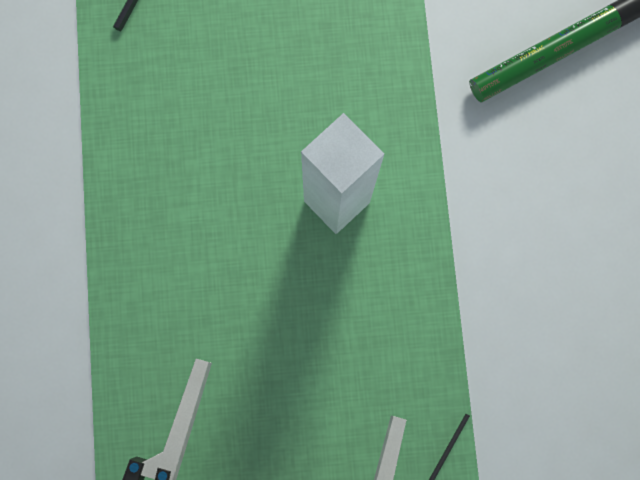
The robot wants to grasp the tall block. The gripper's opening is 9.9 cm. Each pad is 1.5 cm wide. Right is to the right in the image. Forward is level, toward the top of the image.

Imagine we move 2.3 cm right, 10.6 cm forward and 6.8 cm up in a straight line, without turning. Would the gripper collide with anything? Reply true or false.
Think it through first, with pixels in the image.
Path of the gripper's tip: (300, 389) to (348, 158)
Height above the table: 5.7 cm to 12.5 cm
Nothing is in the way.
Answer: false
